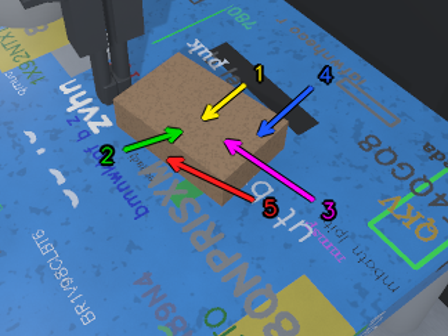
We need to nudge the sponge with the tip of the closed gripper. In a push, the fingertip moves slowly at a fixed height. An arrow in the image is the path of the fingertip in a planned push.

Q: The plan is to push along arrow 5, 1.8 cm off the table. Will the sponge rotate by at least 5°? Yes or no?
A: Yes
